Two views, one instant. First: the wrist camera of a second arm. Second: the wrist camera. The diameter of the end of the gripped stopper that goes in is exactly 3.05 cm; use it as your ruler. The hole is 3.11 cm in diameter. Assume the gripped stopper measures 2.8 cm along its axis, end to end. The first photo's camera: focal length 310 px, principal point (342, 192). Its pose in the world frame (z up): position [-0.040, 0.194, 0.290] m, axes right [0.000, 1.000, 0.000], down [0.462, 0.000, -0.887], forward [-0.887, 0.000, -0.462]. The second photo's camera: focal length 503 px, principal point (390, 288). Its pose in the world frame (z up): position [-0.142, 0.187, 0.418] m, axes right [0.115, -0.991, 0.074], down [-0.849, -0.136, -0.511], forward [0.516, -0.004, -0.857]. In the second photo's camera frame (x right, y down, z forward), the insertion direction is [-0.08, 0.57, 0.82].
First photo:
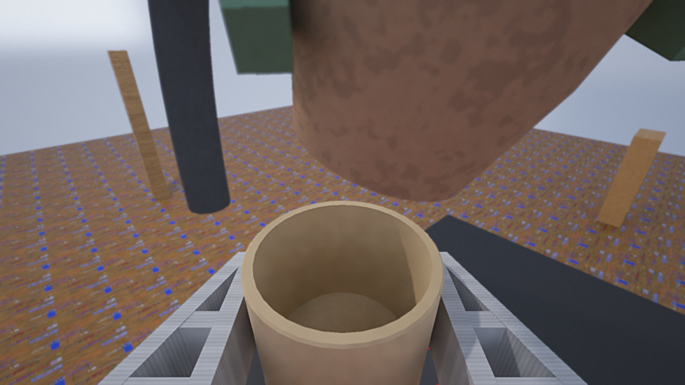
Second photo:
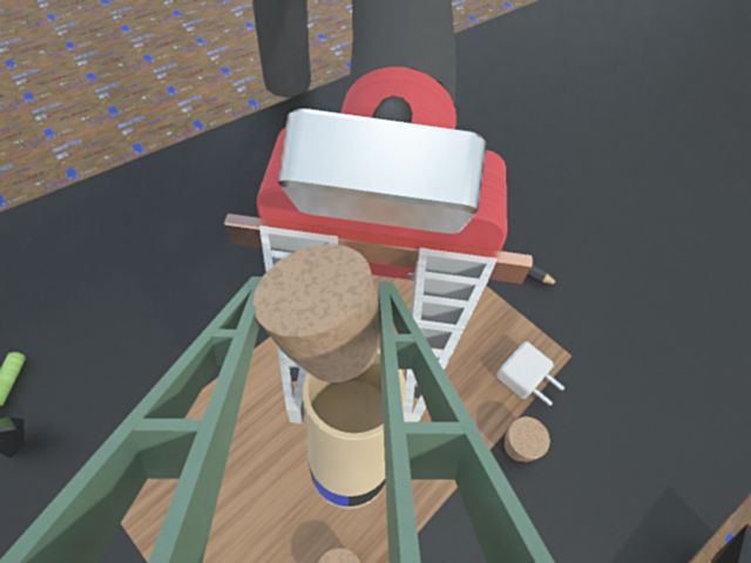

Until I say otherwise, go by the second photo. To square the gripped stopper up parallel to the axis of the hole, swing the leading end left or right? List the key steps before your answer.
Leading end at (341, 348)
20 mm back along its center line: (321, 307)
If it were straight, that would be at (341, 313)
The difference has a component of 20.5 px left
At about 3.67 px/mm, that's 20.5 / 3.67 = 5.6 mm
Its tail end leans asin(5.6 / 20) = 16° that way, so its leading end points right
=> left
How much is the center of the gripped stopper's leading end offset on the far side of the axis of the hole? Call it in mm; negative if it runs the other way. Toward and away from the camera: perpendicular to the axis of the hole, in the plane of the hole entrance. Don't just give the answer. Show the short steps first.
The second photo: leading end at (341, 348), hole at (354, 388)
The first photo: leading end at (381, 142), hole at (342, 253)
Let g be the gap along the axis, d the offset away from the second photo's camera, and s the offset to the right in the second photo
s ≈ -4.8 mm
In the second photo it looks 11.6 mm out along the axis: 0.4 g + 0.92 d + 0.03 s = 11.6
In the first photo it looks 14.5 mm out along the axis: 0.73 g - 0.67 d - 0.09 s = 14.5
Solving: g = 22.1 mm, d = 3.1 mm
=> 3.1
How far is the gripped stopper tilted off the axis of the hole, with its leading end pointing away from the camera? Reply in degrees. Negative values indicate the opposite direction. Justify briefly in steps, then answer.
Leading end at (341, 348)
20 mm back along its center line: (321, 307)
If it were straight, that would be at (341, 313)
The difference has a component of 8.0 px away from the camera
At about 3.09 px/mm, that's 8.0 / 3.09 = 2.6 mm
Its tail end leans asin(2.6 / 20) = 7° that way, so its leading end points towards the camera
=> -7
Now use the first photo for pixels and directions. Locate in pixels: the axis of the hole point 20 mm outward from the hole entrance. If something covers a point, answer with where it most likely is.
(342, 149)
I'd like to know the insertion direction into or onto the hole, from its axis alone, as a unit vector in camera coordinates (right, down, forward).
[0.00, 0.85, 0.52]
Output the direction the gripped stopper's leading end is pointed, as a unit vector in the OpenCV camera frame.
[-0.29, 0.76, 0.58]
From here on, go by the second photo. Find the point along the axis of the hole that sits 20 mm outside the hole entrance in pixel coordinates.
(356, 361)
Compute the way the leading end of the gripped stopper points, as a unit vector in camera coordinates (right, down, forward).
[0.20, 0.66, 0.73]
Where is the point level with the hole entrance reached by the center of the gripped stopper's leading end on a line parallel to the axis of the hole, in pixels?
(340, 379)
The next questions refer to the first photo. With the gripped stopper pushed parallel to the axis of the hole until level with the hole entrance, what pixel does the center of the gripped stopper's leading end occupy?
(372, 263)
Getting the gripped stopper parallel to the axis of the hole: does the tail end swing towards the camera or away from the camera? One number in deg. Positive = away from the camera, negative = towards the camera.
4
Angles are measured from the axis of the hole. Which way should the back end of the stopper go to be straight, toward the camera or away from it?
Away from the camera, by 4°.
